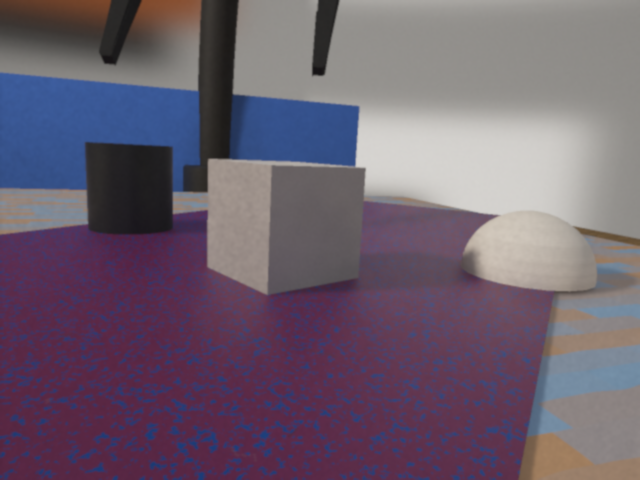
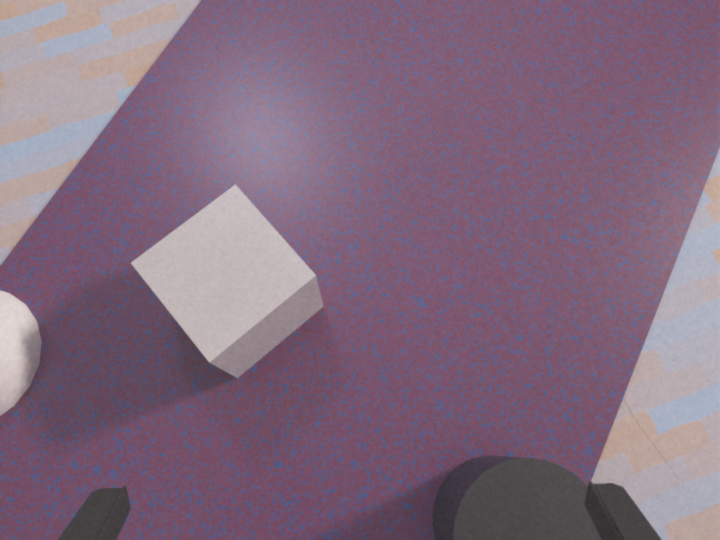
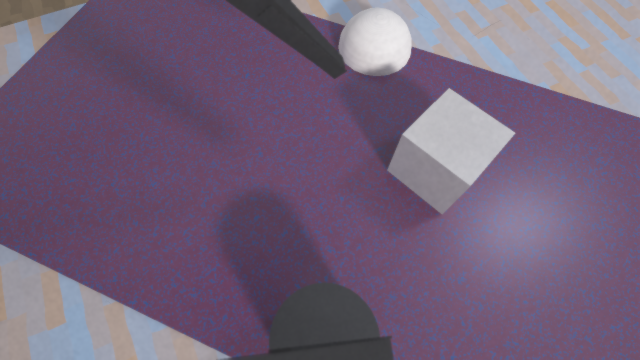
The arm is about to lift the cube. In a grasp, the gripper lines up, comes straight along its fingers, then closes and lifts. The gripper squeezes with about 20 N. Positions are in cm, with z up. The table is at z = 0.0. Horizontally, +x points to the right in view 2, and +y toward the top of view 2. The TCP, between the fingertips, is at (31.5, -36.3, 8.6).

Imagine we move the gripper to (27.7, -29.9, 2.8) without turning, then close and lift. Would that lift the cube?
Yes.

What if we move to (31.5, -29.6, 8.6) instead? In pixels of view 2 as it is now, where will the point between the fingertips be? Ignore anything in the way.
(358, 206)

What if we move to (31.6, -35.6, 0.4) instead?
(359, 453)
